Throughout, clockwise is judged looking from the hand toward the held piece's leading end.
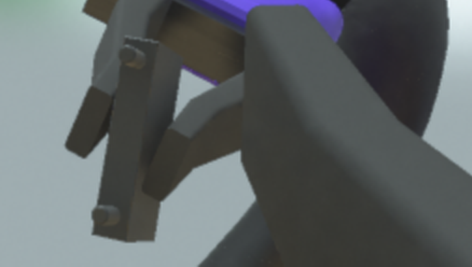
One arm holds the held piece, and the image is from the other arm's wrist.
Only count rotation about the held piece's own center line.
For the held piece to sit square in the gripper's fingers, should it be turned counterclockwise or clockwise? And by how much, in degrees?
counterclockwise, 18°
